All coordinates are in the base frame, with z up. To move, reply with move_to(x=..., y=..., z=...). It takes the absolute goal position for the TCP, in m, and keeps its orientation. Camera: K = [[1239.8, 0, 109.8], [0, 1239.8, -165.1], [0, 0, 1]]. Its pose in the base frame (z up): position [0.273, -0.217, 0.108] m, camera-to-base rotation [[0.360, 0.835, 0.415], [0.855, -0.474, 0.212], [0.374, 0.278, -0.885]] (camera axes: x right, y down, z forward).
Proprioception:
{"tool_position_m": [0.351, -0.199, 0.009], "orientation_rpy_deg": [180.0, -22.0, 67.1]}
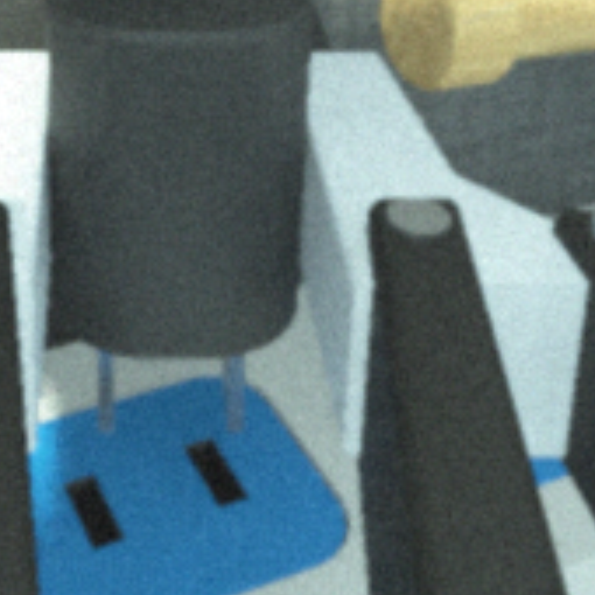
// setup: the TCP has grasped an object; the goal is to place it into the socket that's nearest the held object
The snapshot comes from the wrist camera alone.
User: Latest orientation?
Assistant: [180.0, -22.0, 67.1]

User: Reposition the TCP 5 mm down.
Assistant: move_to(x=0.351, y=-0.199, z=0.004)

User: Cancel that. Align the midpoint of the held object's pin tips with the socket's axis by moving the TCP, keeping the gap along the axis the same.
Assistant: move_to(x=0.349, y=-0.203, z=0.016)
